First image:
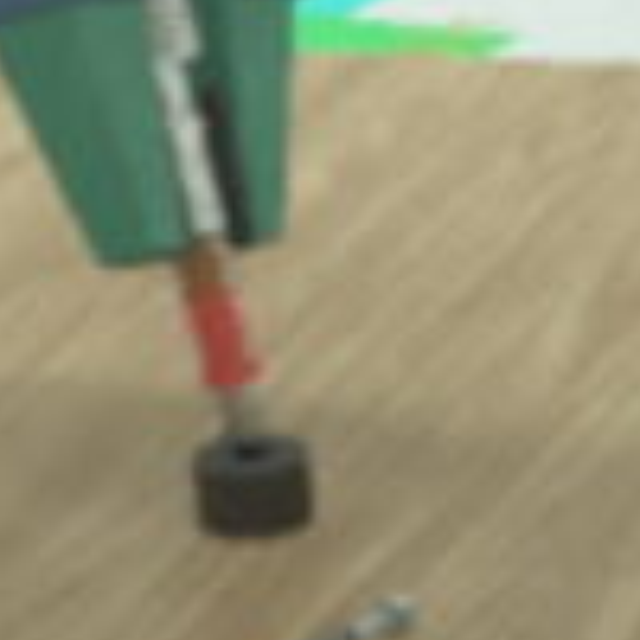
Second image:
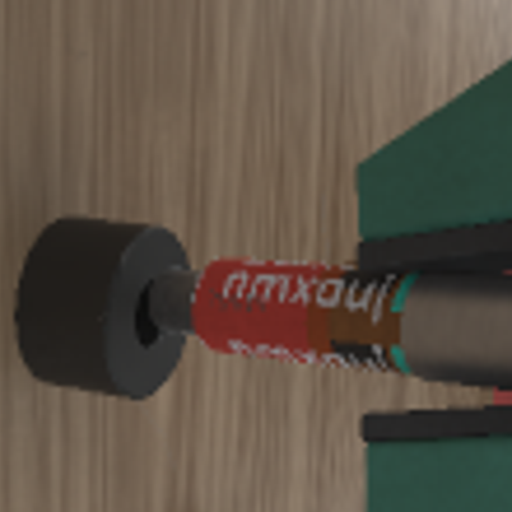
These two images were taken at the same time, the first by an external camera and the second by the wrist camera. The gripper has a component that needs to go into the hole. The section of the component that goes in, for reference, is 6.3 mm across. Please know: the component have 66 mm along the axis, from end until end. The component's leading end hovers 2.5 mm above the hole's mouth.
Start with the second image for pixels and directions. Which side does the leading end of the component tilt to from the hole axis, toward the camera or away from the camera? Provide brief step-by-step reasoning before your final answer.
If it were straight, the component would be seen about 62° from end-on
It's seen about 47° from end-on
Its back end leans 62 - 47 = 15° toward the camera, so its leading end points away from the camera
Answer: Away
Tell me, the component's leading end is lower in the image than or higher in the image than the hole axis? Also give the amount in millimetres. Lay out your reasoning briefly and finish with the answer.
Leading end at (169, 300), hole at (152, 313)
Gap along the axis ≈ 2.5 mm
Pushed straight in, it lands at (146, 297)
Its miss has a component of 15.8 px up in the image
Scale that way ≈ 10.05 px/mm
Offset = 15.8 / 10.05 = 1.6 mm
Answer: Higher, 1.6 mm
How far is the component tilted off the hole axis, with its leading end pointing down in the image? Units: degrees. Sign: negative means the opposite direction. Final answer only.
2
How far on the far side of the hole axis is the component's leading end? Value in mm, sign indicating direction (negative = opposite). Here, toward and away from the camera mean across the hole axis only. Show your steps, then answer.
The second image: leading end at (169, 300), hole at (152, 313)
The first image: leading end at (246, 430), hole at (250, 451)
Let g be the gap along the axis, d the offset away from the second image's camera, and s the offset downward in the second image
s ≈ -1.6 mm
In the second image it looks 1.4 mm out along the axis: 0.88 g + 0.48 d = 1.4
In the first image it looks -0.4 mm across the axis (right is positive): 0.79 d - 0.61 s = -0.4
Solving: g = 2.5 mm, d = -1.7 mm
Answer: -1.7
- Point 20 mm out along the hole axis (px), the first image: (241, 323)
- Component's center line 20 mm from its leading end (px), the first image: (211, 300)
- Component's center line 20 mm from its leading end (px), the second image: (332, 315)
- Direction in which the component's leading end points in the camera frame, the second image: [-0.72, -0.10, 0.69]
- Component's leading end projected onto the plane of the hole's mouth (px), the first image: (247, 446)
